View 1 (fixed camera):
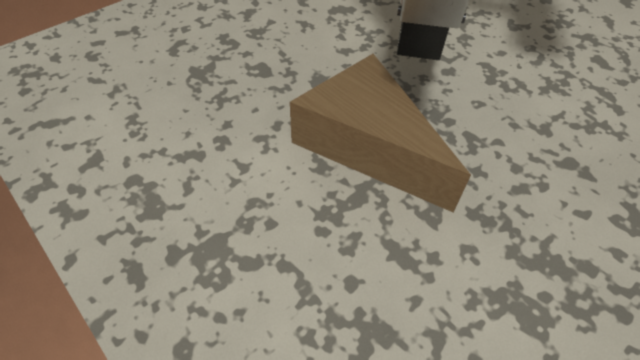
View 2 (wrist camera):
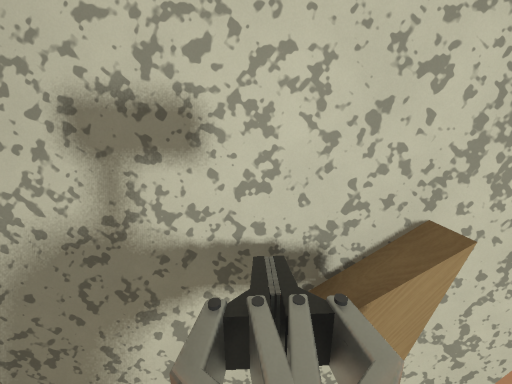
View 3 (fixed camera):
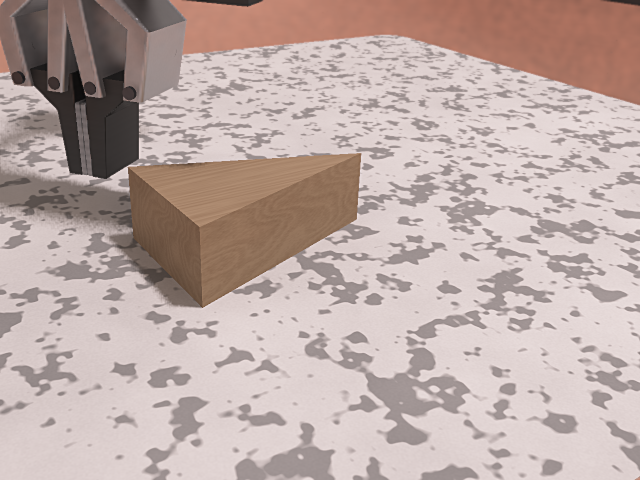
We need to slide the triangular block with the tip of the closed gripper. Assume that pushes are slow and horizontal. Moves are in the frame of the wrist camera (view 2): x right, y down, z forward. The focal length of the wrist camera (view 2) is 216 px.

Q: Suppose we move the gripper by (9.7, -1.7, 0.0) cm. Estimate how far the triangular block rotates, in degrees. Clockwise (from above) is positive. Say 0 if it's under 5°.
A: 20

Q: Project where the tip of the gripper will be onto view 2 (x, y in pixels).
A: (454, 244)

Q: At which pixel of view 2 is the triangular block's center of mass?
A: (379, 300)
